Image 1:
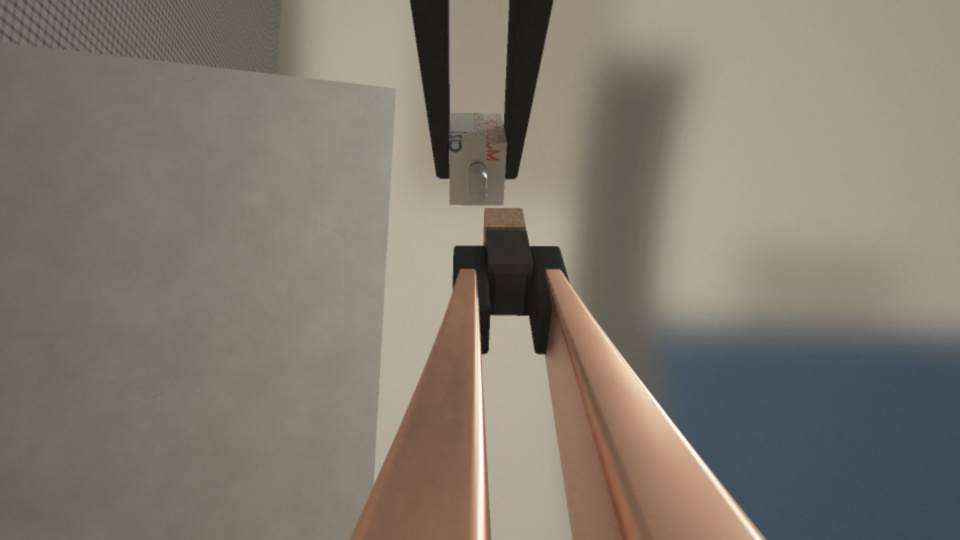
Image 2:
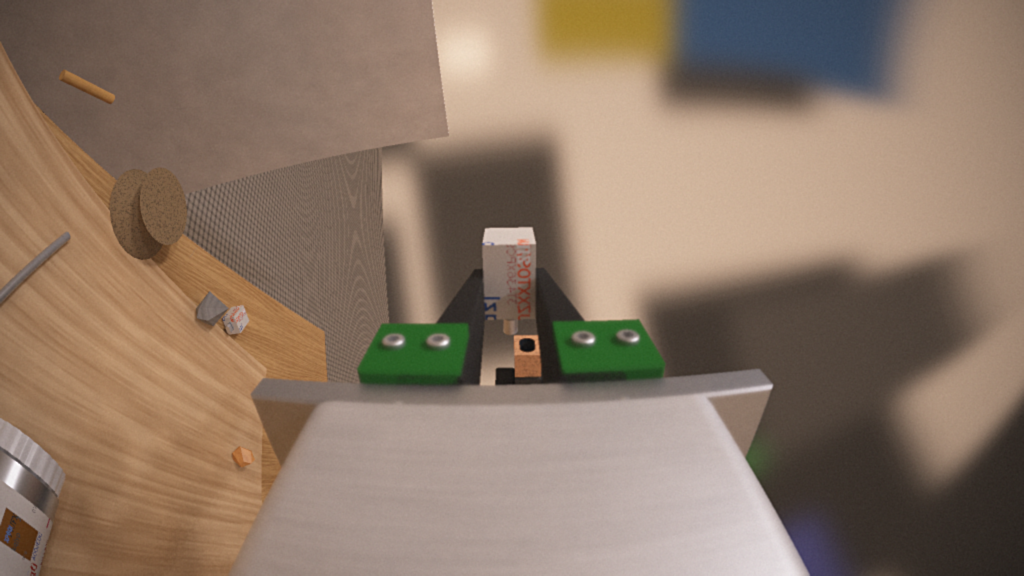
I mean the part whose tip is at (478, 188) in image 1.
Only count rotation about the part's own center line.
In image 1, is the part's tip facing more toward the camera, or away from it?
toward
